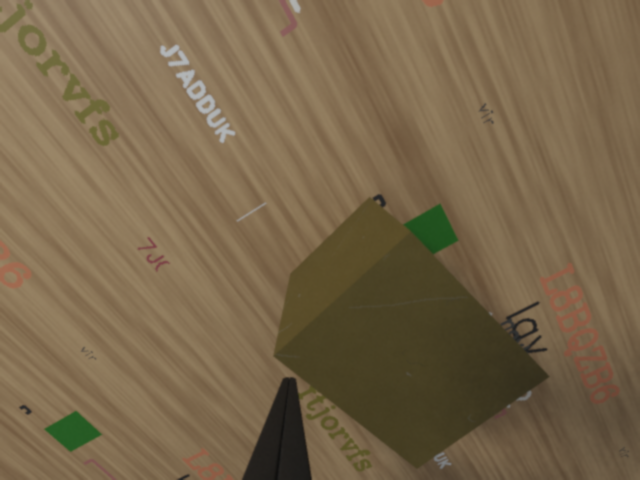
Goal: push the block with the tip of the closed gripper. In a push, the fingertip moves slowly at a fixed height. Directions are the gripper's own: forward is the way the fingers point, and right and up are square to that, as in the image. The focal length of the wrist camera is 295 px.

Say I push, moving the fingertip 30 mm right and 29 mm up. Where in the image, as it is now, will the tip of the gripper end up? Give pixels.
(361, 324)

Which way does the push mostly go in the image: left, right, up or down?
right

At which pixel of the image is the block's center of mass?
(389, 313)

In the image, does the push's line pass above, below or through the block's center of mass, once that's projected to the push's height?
Through it

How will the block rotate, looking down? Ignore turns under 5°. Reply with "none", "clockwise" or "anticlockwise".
none

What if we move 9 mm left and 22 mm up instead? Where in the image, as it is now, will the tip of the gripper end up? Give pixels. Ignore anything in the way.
(267, 338)

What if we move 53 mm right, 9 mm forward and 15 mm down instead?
(401, 391)
